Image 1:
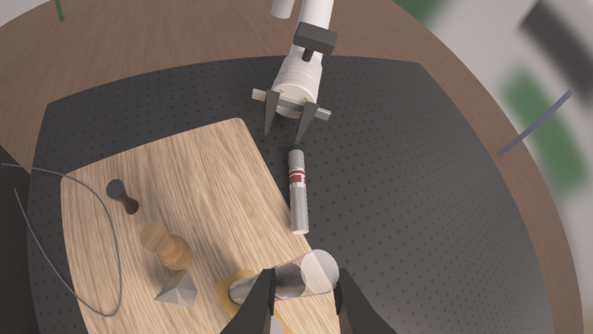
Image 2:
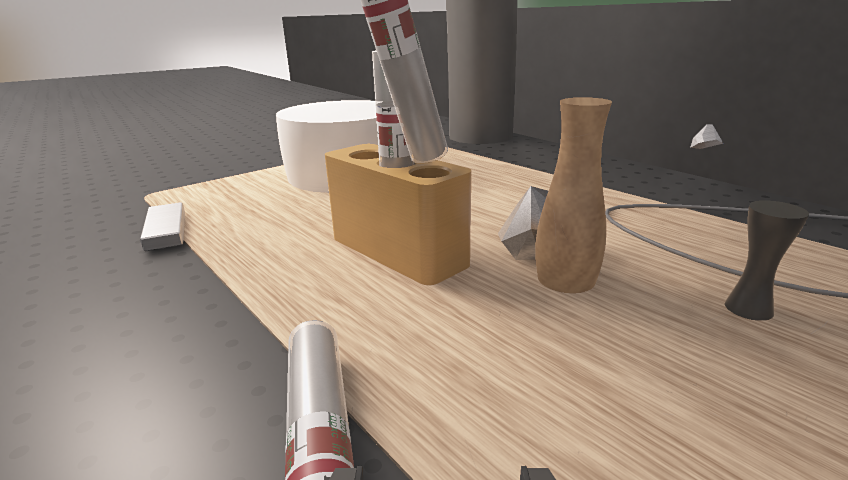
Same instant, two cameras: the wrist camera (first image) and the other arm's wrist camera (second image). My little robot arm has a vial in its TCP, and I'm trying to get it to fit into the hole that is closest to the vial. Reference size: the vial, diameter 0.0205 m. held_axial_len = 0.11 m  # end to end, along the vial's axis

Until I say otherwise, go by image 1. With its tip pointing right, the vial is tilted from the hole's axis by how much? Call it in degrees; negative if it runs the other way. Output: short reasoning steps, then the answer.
Tip at (240, 292)
50 mm back along its center line: (264, 286)
If it were straight, that would be at (243, 292)
The difference has a component of 21.3 px right
At about 1.58 px/mm, that's 21.3 / 1.58 = 13.5 mm
Its rear end leans asin(13.5 / 50) = 16° that way, so its tip points left
So: -16
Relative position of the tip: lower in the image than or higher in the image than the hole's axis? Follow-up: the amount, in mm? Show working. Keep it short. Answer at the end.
Tip at (240, 292), hole at (240, 293)
Gap along the axis ≈ 9.1 mm
Pushed straight in, it lands at (240, 292)
Its miss has a component of 1.1 px up in the image
Scale that way ≈ 1.11 px/mm
Offset = 1.1 / 1.11 = 1.0 mm
So: 1.0 mm higher
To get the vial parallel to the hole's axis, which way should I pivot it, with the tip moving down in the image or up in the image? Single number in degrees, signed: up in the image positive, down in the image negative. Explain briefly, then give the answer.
Tip at (240, 292)
50 mm back along its center line: (264, 286)
If it were straight, that would be at (243, 292)
The difference has a component of 7.2 px up in the image
At about 1.52 px/mm, that's 7.2 / 1.52 = 4.7 mm
Its rear end leans asin(4.7 / 50) = 5° that way, so its tip points down in the image
So: +5
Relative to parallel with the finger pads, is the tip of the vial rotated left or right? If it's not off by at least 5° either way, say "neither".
left
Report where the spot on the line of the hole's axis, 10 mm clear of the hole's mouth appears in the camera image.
(240, 293)
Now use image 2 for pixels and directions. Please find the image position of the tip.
(430, 155)
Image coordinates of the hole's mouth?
(430, 171)
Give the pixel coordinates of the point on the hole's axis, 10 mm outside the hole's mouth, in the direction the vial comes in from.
(429, 153)
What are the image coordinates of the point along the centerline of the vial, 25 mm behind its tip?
(417, 111)
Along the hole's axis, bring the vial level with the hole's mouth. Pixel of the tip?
(430, 171)
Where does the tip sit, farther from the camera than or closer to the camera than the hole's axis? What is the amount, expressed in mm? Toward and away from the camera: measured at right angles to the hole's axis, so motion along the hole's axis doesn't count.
0.9 mm closer
